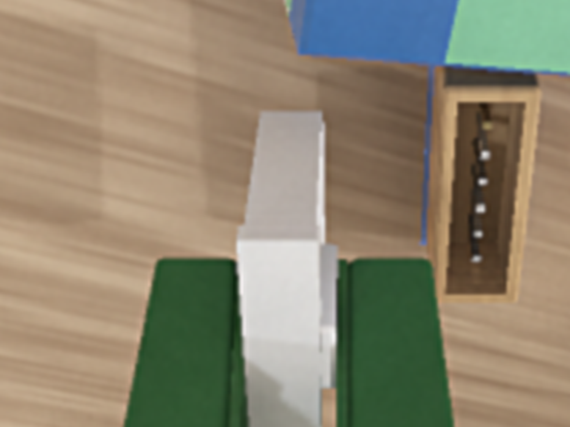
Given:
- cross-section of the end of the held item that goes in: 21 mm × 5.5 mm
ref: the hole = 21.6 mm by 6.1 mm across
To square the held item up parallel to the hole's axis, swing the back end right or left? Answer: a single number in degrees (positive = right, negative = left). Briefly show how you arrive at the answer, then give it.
Leading end at (295, 211)
20 mm back along its center line: (284, 341)
If it were straight, that would be at (286, 349)
The difference has a component of 1.5 px left
At about 12.29 px/mm, that's 1.5 / 12.29 = 0.1 mm
Its back end leans asin(0.1 / 20) = 0° that way
So: 0

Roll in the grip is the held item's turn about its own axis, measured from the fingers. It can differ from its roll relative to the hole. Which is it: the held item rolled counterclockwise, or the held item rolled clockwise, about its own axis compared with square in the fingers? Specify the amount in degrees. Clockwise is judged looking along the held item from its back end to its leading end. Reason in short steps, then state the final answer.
Across its leading end, its midline runs from (265, 211) to (324, 211)
Square in the fingers, that would run from (265, 211) to (324, 211)
So it's rolled about 0°
So: 0°

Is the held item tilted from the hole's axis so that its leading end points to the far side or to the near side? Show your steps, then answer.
Leading end at (295, 211)
20 mm back along its center line: (284, 341)
If it were straight, that would be at (286, 349)
The difference has a component of 8.2 px to the near side
At about 9.46 px/mm, that's 8.2 / 9.46 = 0.9 mm
Its back end leans asin(0.9 / 20) = 3° that way, so its leading end points to the far side
So: far side

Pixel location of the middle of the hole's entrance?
(483, 204)

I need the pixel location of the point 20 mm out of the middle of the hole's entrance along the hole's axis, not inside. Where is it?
(503, 340)

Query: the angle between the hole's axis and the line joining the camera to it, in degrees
34°

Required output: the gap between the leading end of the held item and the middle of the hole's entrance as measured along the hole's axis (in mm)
0.6 mm
